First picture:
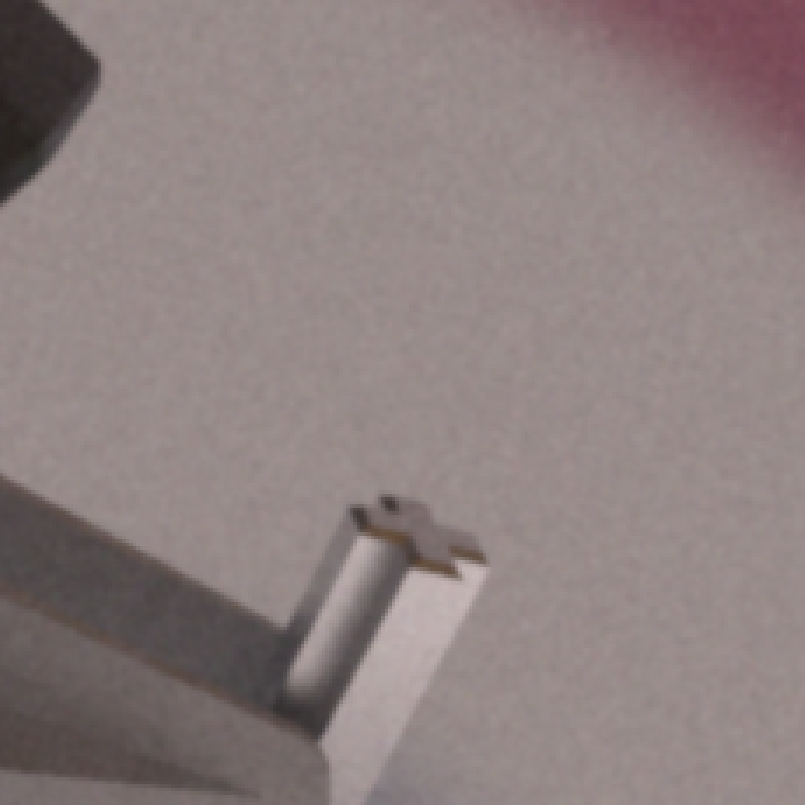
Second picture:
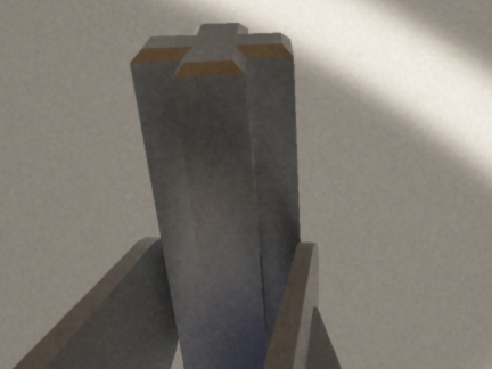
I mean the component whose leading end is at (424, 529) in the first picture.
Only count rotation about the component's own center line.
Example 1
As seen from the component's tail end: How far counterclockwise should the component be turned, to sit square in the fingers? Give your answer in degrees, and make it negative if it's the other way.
11

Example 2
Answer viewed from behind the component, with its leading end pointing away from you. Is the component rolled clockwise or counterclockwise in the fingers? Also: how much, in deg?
11° clockwise

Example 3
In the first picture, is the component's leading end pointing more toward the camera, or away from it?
Toward

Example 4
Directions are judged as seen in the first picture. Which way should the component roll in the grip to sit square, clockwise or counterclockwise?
Clockwise

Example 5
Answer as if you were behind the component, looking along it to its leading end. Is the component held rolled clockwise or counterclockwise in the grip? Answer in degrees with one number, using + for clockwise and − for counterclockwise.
11
